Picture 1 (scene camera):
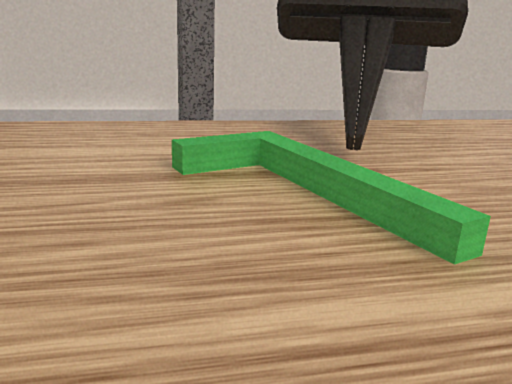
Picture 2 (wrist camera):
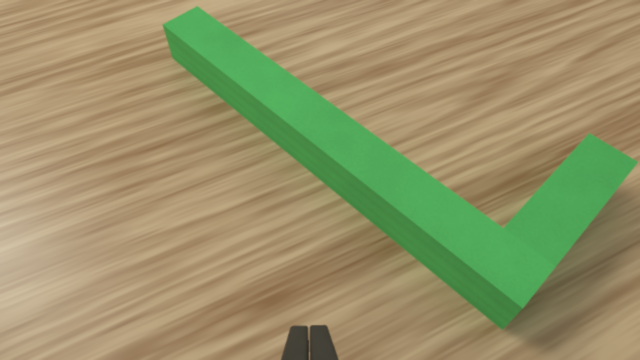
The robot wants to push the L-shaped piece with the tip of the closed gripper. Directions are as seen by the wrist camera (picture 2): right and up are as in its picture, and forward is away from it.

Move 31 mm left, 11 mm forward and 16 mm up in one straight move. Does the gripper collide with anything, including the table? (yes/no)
no

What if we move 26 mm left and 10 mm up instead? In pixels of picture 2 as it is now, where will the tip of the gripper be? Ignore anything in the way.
(211, 310)
